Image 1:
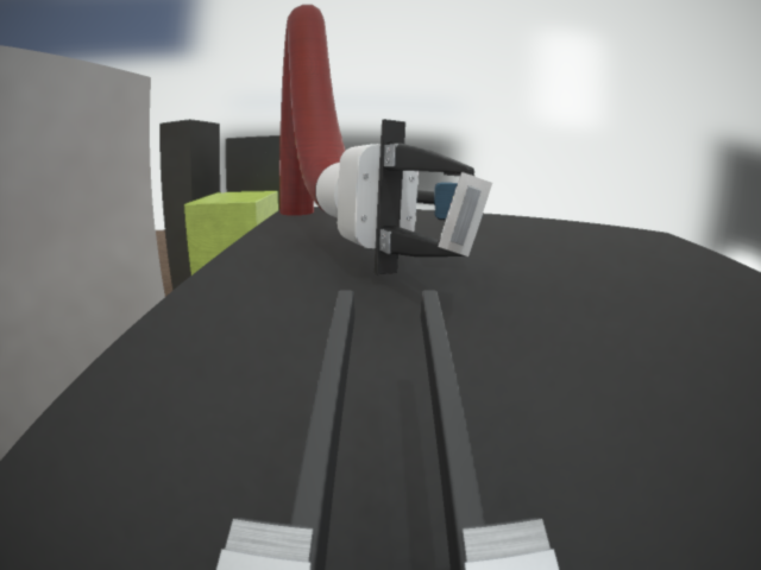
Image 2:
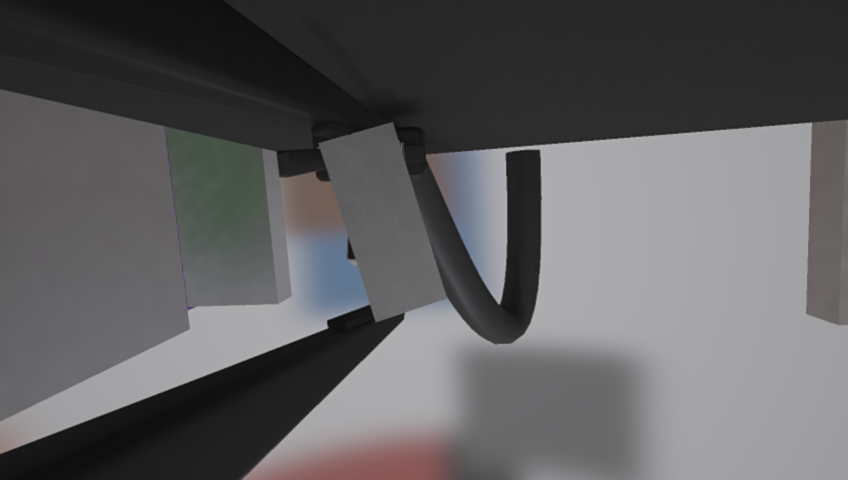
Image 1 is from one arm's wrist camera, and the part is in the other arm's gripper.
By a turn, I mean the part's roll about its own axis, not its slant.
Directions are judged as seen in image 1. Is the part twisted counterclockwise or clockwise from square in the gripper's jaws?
Clockwise

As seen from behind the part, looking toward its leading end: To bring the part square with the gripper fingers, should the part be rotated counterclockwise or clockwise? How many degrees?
Clockwise, 13°

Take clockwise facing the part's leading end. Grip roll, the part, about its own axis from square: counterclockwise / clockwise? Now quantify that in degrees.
Clockwise, 13°
